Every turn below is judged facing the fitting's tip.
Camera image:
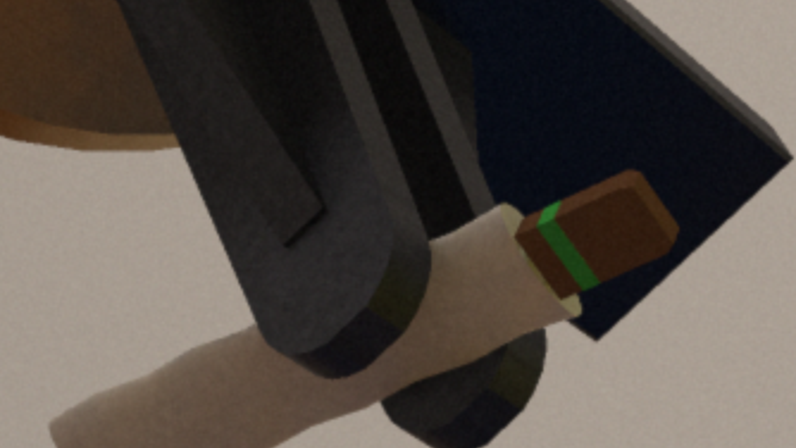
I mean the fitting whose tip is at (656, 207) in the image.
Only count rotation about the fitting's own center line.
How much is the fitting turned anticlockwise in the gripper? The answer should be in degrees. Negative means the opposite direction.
-24
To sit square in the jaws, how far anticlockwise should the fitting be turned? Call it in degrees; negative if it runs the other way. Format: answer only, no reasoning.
+24
